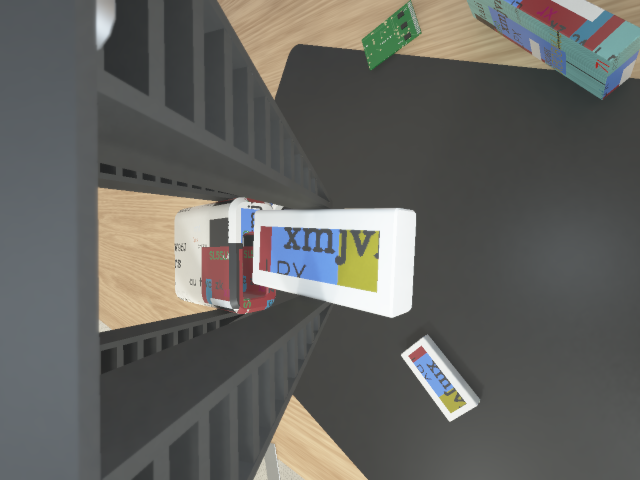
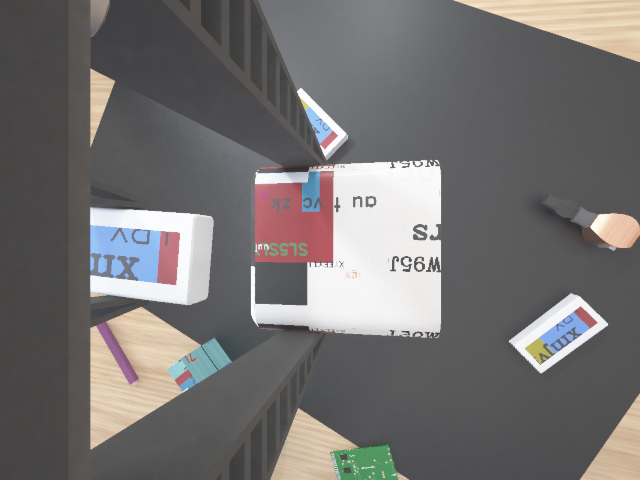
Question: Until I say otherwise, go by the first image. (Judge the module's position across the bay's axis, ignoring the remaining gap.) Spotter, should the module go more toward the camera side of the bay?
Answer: No
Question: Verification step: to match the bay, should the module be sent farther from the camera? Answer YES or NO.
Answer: YES
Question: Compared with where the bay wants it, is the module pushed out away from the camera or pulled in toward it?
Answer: Pulled in
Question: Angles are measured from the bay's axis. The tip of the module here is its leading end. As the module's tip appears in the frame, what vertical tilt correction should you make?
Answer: Tip tilted down
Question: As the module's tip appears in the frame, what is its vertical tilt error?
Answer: Tip tilted up
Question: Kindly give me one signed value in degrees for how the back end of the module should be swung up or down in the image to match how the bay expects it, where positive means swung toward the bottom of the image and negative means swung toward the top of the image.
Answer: -4.5°
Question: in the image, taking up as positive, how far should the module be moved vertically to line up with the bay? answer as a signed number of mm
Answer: -9 mm
